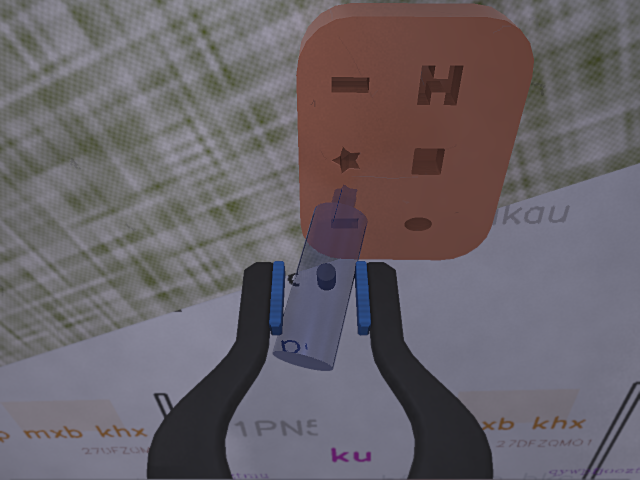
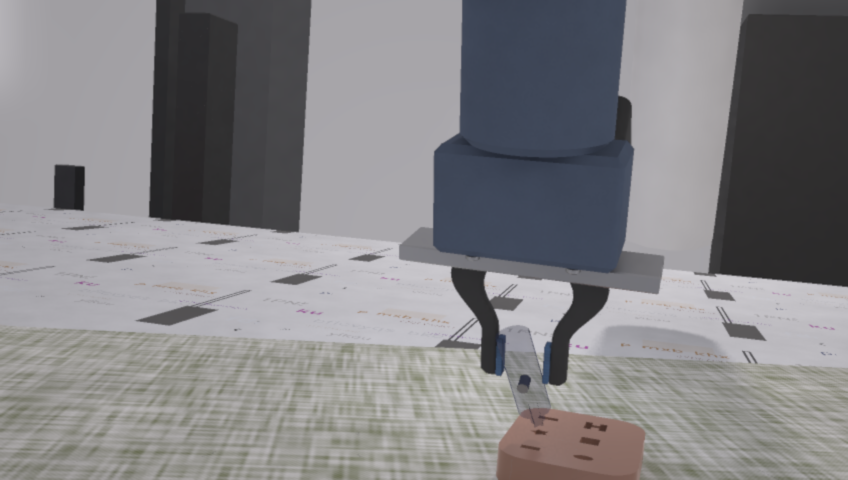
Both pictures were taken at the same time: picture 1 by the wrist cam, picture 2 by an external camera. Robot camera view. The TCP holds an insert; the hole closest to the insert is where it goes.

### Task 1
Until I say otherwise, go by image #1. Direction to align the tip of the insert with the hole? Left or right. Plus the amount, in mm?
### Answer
0 mm
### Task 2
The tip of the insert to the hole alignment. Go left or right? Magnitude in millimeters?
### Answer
0 mm
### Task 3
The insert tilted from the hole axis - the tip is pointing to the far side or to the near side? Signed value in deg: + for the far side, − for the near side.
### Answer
-24
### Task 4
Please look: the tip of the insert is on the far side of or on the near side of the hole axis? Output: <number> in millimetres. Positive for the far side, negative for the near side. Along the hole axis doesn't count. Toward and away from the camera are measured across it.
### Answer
5
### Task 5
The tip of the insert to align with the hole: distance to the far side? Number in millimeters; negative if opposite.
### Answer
-5
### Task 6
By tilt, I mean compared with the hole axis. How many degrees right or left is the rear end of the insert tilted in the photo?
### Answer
15° left.
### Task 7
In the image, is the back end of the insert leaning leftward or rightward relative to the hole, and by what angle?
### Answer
Leftward, 15°
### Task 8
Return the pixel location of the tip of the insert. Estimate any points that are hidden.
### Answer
[347, 191]
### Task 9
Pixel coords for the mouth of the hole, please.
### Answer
[347, 160]
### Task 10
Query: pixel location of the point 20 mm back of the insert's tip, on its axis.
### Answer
[327, 267]
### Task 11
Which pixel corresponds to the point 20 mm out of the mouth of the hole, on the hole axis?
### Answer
[349, 208]
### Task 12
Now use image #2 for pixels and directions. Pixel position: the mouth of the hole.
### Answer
[539, 432]
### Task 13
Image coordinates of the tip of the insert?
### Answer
[538, 422]
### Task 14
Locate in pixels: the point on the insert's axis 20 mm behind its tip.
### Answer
[526, 380]
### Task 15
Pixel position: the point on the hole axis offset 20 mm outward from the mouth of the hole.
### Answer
[544, 381]
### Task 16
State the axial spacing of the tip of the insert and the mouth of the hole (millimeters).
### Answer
5
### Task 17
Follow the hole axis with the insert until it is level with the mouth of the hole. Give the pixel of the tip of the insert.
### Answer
[537, 436]
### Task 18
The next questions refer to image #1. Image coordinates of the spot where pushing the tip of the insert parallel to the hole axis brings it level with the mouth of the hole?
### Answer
[346, 179]
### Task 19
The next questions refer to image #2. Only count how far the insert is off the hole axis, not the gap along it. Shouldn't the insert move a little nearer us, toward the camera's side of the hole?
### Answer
No
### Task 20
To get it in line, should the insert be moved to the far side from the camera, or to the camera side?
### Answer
To the far side from the camera, 5 mm.
